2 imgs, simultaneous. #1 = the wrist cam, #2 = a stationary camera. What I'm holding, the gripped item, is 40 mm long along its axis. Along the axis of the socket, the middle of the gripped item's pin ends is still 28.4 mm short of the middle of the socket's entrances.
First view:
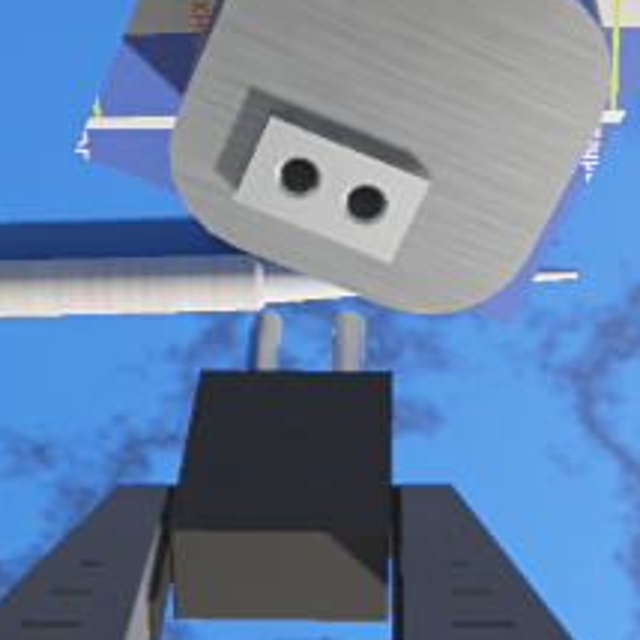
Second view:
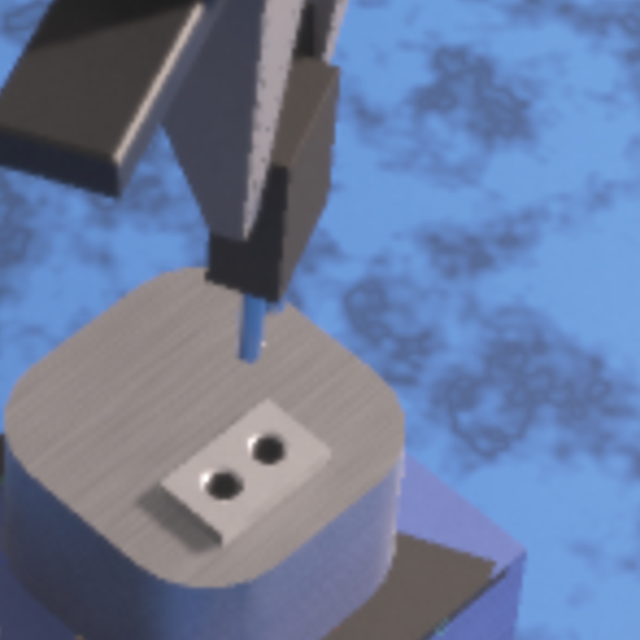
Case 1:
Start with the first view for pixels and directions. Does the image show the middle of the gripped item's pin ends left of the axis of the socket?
yes
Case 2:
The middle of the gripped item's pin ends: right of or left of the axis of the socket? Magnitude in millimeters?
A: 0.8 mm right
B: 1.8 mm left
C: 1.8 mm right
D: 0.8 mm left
D
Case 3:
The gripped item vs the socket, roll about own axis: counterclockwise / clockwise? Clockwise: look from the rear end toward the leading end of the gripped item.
counterclockwise
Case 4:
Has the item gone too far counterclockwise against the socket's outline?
Yes
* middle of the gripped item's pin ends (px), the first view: (308, 324)
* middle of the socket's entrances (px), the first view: (331, 191)
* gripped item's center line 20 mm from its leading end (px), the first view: (295, 438)
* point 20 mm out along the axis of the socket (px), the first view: (322, 275)
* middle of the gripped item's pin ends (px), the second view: (260, 328)
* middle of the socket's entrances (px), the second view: (245, 465)
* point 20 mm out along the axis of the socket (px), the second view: (252, 364)
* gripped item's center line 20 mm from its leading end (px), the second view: (269, 218)
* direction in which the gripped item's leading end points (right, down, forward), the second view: [-0.06, 0.67, 0.74]
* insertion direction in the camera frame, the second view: [-0.06, 0.67, 0.74]
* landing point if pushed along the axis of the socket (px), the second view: (249, 473)
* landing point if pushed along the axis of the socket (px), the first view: (323, 198)
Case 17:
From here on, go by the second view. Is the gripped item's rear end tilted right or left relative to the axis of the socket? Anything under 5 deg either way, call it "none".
none
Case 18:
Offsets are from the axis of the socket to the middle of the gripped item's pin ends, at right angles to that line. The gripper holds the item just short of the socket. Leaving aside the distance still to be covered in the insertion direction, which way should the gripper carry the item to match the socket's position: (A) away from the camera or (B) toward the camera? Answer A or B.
A
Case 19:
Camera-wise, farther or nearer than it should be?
Nearer
